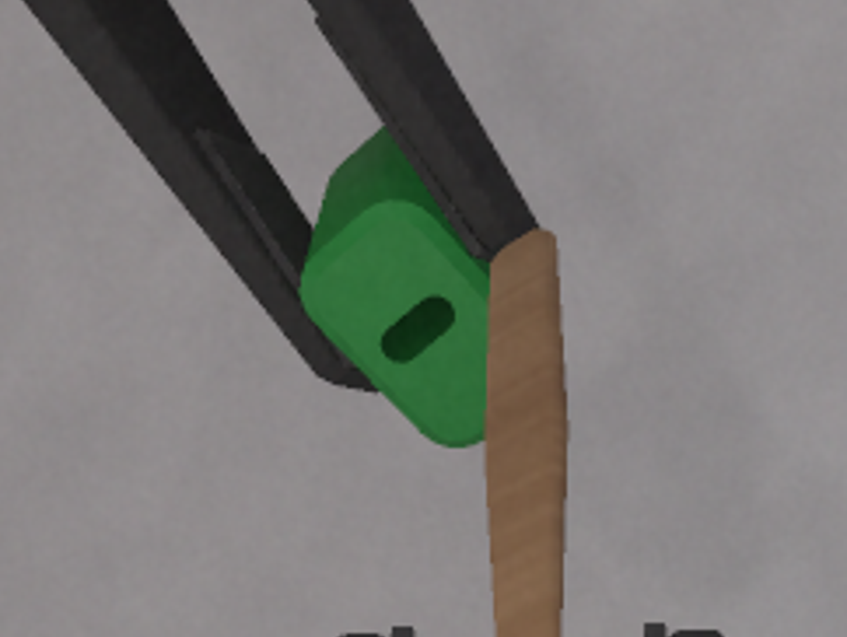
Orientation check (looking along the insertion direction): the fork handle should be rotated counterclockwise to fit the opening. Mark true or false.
True

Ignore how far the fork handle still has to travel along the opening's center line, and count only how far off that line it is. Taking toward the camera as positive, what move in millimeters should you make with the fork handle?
-12.1 mm

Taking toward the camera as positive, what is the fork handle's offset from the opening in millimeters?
12.1 mm

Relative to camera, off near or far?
Near

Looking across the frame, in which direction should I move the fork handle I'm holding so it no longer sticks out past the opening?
To the left.

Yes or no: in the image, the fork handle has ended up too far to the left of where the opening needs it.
No
